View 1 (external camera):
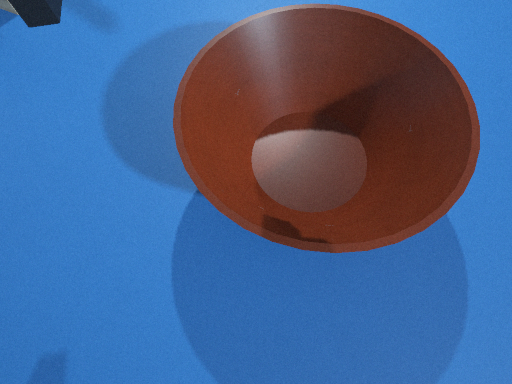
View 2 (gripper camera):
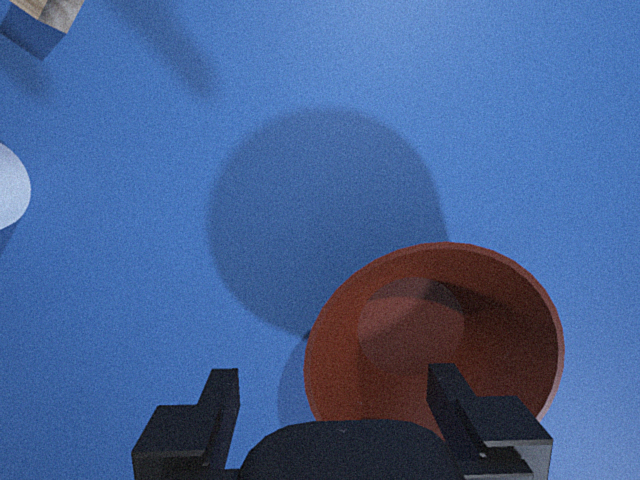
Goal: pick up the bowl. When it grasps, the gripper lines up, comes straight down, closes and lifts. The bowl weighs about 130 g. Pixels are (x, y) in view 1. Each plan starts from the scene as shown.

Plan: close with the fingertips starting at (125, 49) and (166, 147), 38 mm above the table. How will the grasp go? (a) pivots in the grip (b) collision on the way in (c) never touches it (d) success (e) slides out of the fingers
b

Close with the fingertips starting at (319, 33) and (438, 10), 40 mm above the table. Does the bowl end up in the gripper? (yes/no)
no
